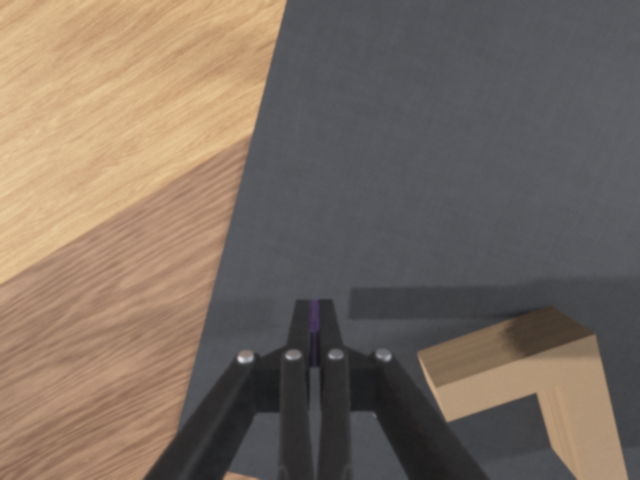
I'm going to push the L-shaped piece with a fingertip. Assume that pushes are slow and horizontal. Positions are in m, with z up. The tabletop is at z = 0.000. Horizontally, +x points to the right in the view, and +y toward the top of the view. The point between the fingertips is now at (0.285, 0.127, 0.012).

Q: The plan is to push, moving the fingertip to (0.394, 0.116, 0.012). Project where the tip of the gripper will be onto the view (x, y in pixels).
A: (553, 337)

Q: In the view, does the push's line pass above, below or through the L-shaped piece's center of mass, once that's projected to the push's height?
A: Above it

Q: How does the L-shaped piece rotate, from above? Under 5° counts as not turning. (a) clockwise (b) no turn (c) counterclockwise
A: a
